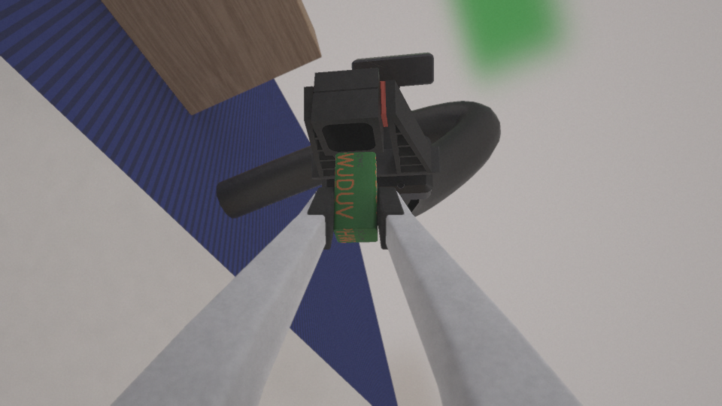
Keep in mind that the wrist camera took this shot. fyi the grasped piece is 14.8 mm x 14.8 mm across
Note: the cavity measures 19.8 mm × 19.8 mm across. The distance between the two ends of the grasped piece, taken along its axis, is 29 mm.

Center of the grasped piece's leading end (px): x=356, y=162
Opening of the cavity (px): x=349, y=138
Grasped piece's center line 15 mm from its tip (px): x=356, y=198
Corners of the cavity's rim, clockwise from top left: x=319, y=125, x=371, y=122, x=376, y=149, x=330, y=152
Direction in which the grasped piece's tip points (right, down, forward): [0.00, -0.91, 0.41]
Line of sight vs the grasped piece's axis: 59.6°
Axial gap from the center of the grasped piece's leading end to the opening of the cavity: 12.5 mm
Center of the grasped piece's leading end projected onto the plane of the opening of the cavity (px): x=357, y=134
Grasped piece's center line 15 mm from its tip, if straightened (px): x=355, y=198
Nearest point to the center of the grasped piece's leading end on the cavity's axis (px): x=348, y=165

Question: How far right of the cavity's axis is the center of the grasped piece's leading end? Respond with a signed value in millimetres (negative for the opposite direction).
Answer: 3.1

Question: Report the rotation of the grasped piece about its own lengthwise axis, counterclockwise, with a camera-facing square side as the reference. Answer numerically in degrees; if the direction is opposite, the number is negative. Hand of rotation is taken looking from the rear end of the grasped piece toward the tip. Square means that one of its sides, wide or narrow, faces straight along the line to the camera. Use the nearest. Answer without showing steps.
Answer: 4.5

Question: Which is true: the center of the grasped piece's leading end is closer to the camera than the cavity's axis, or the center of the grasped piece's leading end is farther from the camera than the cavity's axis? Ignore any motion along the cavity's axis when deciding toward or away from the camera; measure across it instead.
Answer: Closer

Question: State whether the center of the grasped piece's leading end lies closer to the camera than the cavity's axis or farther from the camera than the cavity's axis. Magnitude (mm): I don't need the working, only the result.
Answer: 2.8 mm closer
